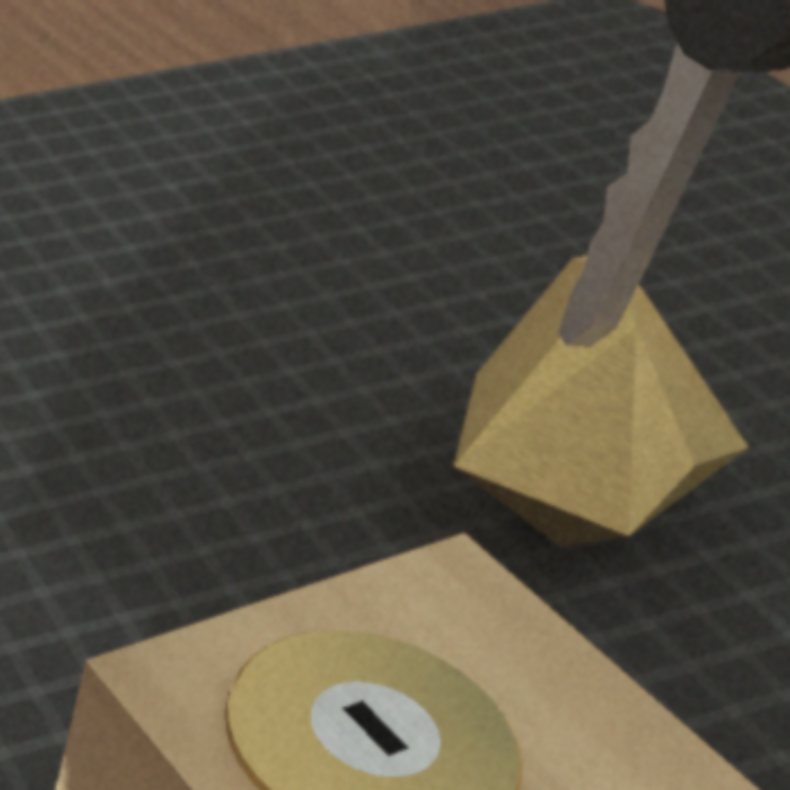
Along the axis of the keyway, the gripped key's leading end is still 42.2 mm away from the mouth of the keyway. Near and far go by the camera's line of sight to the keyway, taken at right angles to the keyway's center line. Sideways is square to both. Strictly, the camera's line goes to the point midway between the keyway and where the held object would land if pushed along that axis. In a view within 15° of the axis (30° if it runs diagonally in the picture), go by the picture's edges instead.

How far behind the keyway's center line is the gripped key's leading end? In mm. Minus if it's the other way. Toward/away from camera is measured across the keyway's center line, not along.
2.2
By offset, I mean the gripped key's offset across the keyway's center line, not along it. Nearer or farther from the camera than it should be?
farther
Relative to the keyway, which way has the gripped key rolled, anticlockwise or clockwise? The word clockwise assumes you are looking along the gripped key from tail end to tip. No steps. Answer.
Clockwise
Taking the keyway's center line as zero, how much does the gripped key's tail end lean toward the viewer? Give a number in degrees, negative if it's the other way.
-0.3
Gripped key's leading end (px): (574,339)
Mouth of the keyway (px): (374,728)
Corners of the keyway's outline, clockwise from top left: (340,708), (362,700), (409,748), (387,757)
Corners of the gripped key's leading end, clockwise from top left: (558,332), (582,333), (590,347), (565,345)
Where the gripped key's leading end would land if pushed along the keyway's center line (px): (398,721)
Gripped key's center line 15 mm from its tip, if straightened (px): (661,149)
